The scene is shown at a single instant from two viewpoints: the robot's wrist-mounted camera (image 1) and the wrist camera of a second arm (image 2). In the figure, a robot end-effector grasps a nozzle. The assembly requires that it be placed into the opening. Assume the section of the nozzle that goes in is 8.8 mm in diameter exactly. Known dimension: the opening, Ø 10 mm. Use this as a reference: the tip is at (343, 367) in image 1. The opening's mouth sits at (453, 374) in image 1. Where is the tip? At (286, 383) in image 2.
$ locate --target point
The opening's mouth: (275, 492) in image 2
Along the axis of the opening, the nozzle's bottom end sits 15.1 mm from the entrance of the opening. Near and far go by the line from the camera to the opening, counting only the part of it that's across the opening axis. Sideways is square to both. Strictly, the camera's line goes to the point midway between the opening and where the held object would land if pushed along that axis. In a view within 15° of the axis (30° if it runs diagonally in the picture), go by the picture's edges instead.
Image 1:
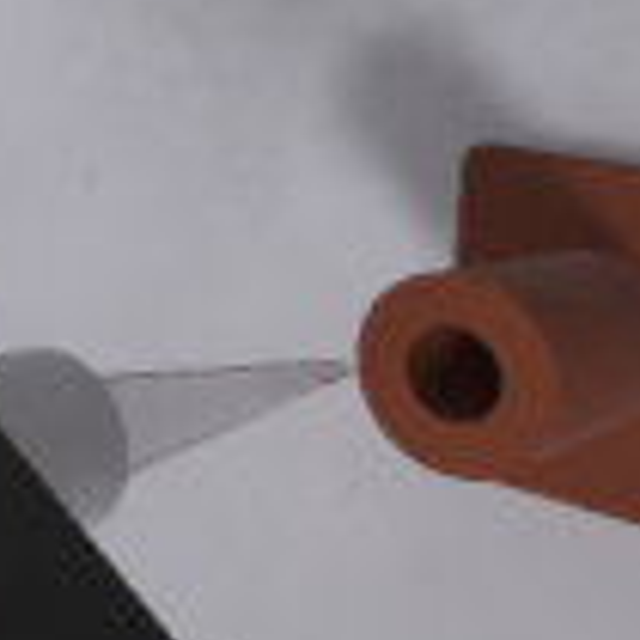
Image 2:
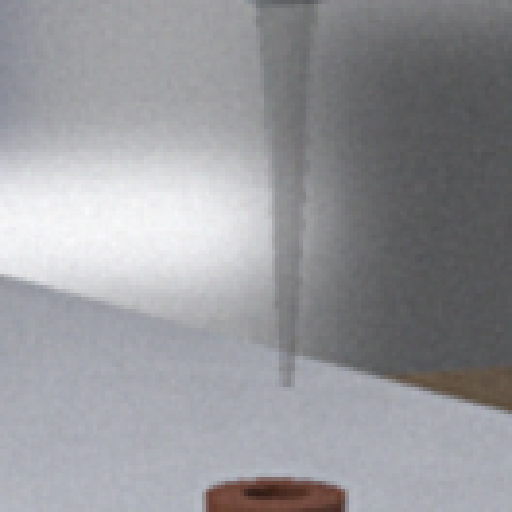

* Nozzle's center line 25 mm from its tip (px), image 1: (230, 395)
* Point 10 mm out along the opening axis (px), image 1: (418, 383)
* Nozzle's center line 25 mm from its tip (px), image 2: (287, 210)
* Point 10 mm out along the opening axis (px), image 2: (276, 424)
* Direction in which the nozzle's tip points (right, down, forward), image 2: [0.02, 0.98, 0.21]
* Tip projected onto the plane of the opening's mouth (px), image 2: (286, 484)
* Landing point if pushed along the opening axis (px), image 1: (399, 354)
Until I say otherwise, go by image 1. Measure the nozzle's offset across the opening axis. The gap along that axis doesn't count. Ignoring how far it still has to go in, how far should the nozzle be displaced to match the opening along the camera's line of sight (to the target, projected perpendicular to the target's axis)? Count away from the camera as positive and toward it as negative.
-4.8 mm
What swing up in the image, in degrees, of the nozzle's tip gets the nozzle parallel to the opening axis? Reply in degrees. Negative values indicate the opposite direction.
0
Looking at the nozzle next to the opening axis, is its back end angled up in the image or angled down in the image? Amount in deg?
0 degrees
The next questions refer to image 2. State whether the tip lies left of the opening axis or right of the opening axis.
Right
